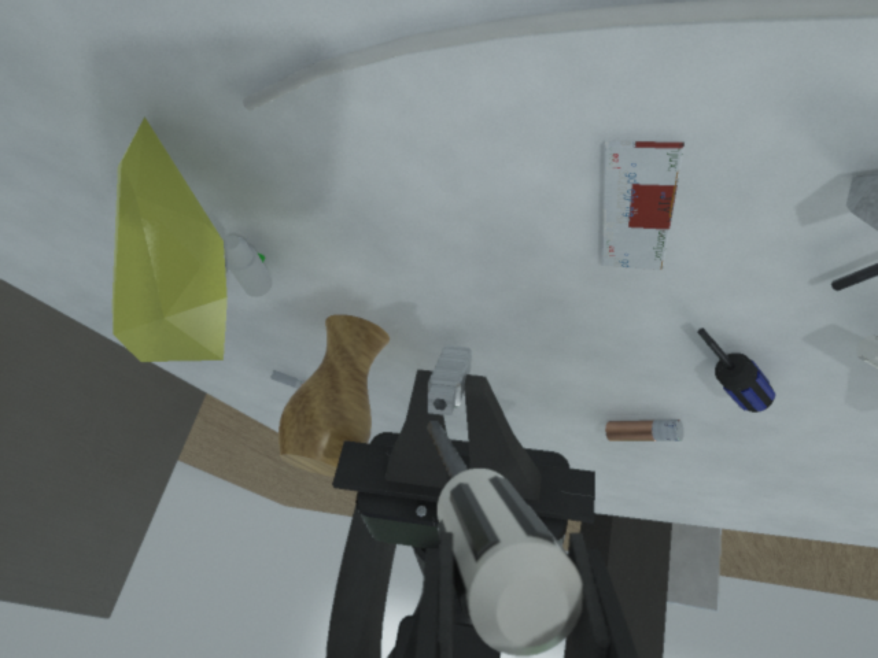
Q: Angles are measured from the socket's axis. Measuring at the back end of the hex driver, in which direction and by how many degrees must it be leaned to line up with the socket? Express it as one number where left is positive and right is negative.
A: +10°
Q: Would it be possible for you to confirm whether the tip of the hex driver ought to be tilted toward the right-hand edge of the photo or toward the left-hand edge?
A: It ought to be tilted toward the right-hand edge.
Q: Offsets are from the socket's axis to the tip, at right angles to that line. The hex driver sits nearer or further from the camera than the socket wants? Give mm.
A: Further, 2 mm.
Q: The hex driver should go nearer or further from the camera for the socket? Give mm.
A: Nearer, 2 mm.
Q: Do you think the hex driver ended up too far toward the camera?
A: No
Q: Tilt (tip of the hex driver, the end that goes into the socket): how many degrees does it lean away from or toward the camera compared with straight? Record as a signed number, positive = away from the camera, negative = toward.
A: 24°
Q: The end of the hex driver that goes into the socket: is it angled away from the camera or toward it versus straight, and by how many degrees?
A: Away from the camera, 24°
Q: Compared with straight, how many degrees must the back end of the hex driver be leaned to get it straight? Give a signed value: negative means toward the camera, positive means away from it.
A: +24°
